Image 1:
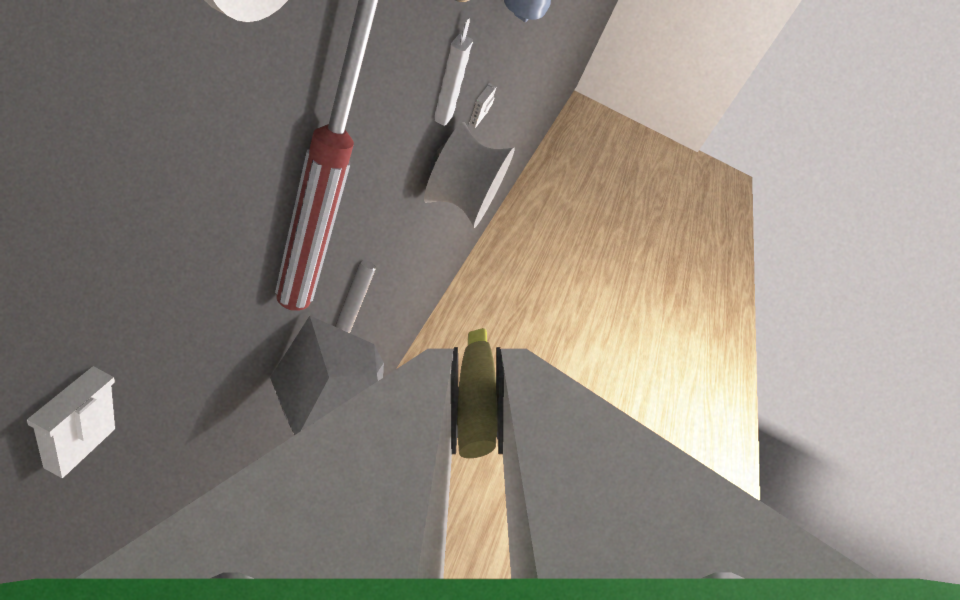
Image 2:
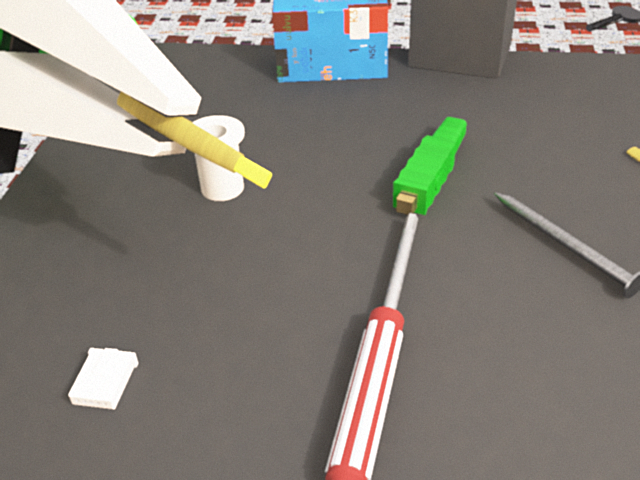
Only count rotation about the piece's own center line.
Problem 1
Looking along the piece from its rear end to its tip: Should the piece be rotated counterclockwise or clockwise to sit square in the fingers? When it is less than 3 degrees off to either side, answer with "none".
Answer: clockwise
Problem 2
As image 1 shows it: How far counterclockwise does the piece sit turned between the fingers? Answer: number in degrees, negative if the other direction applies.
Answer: 16
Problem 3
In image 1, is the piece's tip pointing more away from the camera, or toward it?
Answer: away
